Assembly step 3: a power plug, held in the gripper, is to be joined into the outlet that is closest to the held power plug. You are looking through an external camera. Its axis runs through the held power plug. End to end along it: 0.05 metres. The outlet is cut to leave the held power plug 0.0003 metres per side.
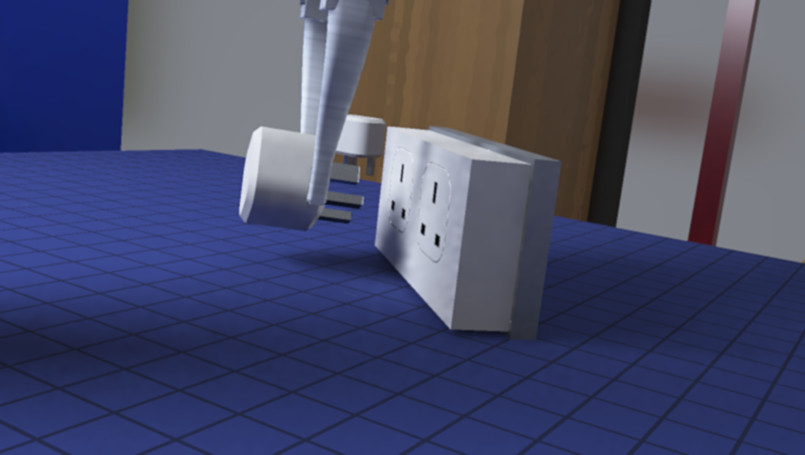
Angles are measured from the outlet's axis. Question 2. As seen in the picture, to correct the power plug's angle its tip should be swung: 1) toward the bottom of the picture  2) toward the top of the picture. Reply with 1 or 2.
2

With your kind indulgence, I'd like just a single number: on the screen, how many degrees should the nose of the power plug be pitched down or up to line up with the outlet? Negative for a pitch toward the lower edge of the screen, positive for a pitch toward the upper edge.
+4°

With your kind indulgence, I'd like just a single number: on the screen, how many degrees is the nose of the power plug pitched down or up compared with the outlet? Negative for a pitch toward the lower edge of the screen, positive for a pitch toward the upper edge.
-4°

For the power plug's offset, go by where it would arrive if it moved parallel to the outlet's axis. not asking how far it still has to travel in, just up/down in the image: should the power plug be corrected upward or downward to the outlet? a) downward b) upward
b
